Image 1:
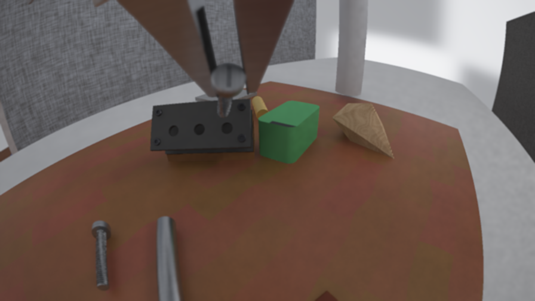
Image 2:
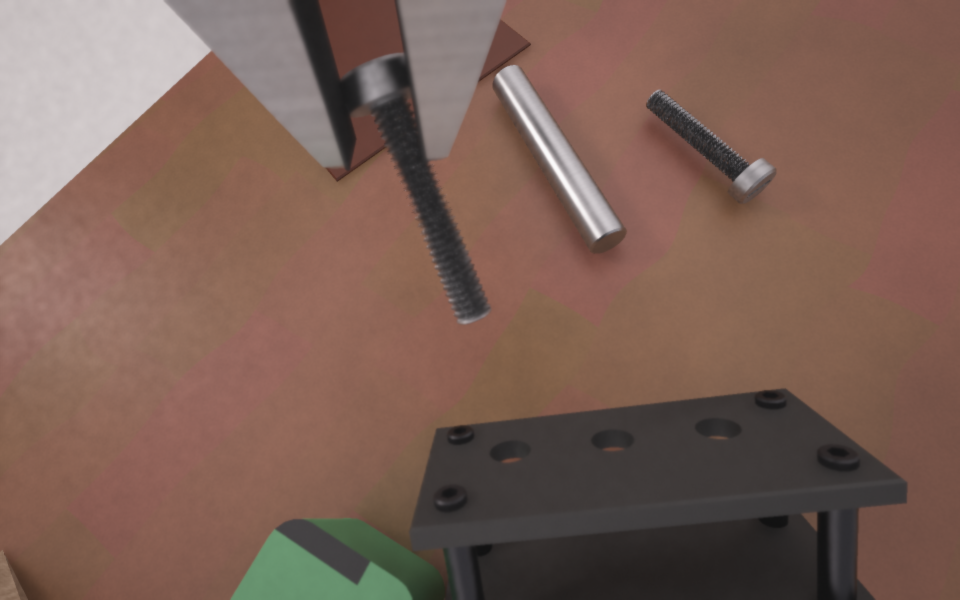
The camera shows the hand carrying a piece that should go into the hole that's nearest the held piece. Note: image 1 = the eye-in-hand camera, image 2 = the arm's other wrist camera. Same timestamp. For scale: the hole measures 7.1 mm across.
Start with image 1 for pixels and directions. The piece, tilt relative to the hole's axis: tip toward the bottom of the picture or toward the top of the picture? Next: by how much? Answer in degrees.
2 degrees down
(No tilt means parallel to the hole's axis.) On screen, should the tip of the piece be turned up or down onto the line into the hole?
up
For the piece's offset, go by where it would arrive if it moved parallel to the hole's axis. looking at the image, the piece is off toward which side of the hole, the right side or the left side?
the right side
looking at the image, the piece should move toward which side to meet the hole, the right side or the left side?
the left side
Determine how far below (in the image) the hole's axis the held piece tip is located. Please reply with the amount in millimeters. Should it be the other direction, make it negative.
-2.8
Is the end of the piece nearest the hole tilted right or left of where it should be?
left
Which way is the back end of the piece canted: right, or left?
It's canted right.
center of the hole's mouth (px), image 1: (226, 128)
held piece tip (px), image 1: (223, 111)
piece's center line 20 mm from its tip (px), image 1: (225, 97)
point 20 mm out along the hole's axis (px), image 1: (220, 120)
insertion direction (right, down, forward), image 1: [-0.03, 0.11, 0.99]
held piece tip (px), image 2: (474, 316)
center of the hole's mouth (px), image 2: (510, 451)
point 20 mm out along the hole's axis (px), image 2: (493, 340)
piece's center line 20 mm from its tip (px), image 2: (425, 194)
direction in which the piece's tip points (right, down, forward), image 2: [0.36, 0.91, 0.23]
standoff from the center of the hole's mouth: 25.2 mm
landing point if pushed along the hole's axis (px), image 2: (497, 461)
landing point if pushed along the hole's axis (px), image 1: (230, 123)
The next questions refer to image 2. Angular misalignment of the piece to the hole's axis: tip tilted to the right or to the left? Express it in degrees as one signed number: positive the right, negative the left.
13
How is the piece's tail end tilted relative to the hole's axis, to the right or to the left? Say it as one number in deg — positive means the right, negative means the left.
-13
